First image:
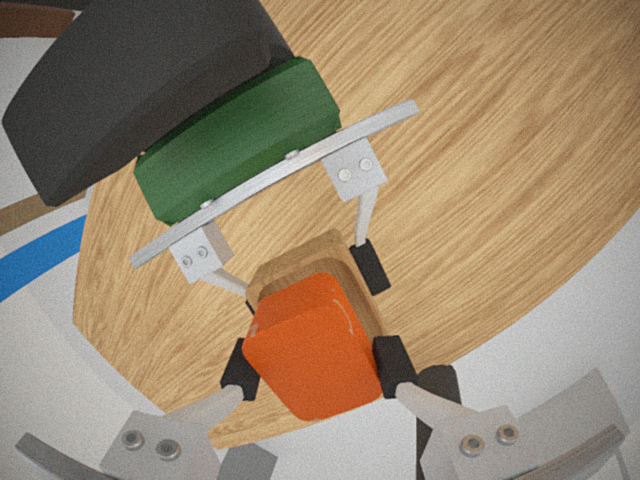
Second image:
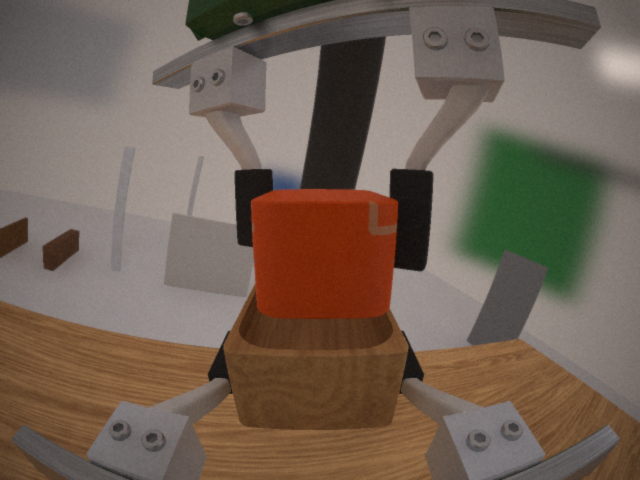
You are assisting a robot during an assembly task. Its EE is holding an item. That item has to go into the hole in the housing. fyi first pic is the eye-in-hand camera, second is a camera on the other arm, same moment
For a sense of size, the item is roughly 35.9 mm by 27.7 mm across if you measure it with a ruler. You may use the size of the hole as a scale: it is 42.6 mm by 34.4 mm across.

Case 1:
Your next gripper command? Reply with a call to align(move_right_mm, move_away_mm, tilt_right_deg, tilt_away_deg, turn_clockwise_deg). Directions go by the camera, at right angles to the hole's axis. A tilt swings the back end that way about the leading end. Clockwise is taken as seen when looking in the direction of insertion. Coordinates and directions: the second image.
align(-1.7, 1.6, 0, 0, 0)
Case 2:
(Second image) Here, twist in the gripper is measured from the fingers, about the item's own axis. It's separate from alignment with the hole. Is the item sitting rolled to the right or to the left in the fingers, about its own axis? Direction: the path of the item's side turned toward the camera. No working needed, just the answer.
Right
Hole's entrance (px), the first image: [322, 322]
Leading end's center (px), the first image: [316, 330]
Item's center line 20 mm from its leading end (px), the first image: [316, 369]
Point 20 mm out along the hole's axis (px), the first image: [323, 358]
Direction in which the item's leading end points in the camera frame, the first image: [0.00, -0.27, 0.96]
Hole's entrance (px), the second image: [315, 302]
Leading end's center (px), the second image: [322, 283]
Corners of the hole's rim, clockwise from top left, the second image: [264, 273], [367, 273], [402, 346], [229, 346]
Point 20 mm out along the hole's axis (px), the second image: [315, 226]
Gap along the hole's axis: 6 mm
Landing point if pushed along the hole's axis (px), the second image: [322, 304]
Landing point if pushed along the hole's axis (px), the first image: [316, 321]
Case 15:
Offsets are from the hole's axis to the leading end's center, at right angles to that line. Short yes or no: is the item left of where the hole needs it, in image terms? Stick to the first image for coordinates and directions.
Yes
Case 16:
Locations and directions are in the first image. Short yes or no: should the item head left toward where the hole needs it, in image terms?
No
